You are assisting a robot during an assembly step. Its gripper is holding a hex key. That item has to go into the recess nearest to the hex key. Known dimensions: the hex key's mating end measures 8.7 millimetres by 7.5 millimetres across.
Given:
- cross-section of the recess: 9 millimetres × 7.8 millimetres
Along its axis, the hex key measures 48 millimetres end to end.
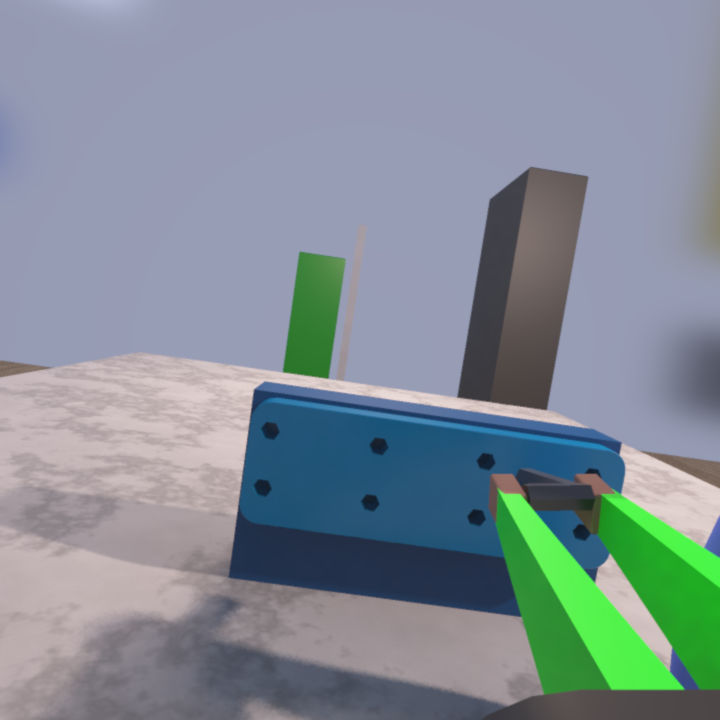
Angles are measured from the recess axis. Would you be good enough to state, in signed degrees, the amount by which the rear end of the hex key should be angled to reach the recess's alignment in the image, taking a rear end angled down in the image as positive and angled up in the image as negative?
+10°
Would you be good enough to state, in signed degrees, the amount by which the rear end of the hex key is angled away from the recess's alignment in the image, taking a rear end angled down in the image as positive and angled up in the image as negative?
-10°
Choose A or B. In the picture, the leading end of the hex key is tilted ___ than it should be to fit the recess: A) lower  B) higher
A
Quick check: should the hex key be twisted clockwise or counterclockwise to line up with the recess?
clockwise
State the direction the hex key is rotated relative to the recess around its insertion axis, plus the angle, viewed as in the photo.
counterclockwise, 9°
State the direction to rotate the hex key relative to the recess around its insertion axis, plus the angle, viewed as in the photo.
clockwise, 9°
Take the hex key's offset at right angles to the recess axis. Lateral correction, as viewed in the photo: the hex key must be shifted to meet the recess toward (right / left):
Left
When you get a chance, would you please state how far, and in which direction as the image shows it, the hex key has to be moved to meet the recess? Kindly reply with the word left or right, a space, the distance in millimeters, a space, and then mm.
left 6 mm
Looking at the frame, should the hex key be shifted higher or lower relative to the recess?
Lower
